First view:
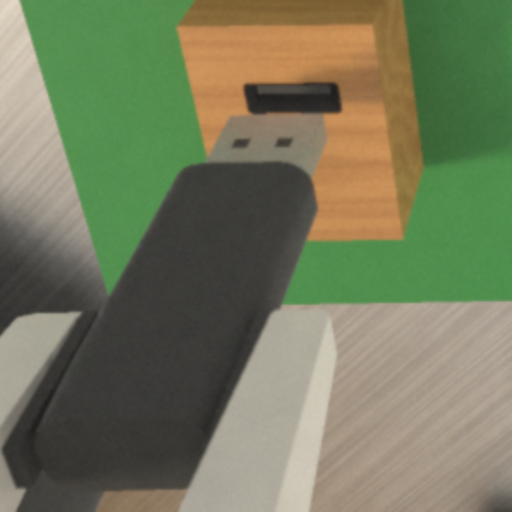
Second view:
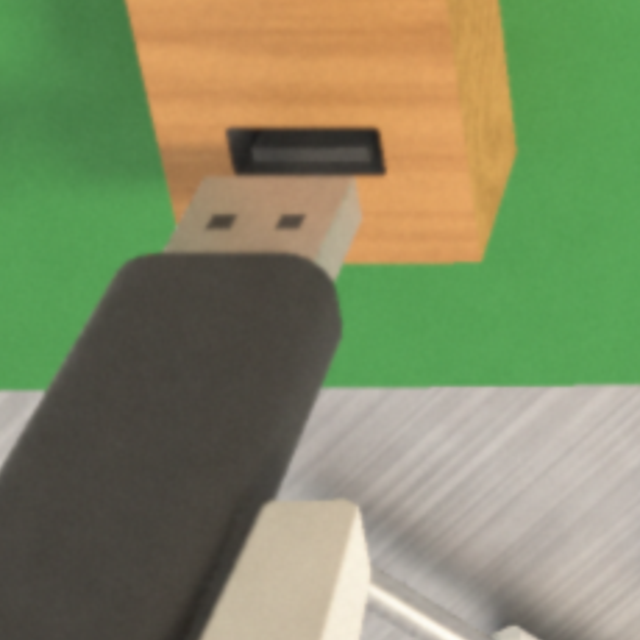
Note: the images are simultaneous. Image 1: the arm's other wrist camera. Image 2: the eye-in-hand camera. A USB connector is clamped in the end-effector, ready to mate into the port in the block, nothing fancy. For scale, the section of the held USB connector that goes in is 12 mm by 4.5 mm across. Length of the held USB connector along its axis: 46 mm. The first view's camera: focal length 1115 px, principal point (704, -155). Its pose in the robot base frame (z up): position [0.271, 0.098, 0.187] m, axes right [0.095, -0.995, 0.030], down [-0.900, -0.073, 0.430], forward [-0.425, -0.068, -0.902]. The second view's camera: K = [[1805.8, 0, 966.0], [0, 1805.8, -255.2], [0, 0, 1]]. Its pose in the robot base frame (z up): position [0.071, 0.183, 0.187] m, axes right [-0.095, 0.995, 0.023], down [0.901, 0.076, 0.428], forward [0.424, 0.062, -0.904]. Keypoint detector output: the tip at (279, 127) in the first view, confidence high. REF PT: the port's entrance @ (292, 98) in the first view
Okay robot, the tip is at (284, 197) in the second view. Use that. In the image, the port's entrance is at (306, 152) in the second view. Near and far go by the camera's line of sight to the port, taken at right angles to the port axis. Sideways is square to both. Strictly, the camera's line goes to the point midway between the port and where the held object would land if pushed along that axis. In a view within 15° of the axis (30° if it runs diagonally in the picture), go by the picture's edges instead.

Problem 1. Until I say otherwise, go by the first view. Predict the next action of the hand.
It's lined up and straight, so push it straight in.
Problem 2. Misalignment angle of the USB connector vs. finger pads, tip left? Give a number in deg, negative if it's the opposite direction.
+1
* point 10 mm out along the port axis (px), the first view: (269, 148)
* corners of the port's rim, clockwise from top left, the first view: (241, 83), (338, 82), (343, 113), (248, 114)
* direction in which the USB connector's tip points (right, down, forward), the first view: [-0.04, -0.43, 0.90]
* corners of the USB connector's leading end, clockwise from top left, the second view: (204, 174), (355, 174), (363, 219), (213, 219)
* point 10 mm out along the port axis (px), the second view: (267, 232)
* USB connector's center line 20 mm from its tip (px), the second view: (192, 382)
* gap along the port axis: 5.8 mm
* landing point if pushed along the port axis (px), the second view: (306, 151)
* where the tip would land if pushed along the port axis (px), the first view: (292, 98)
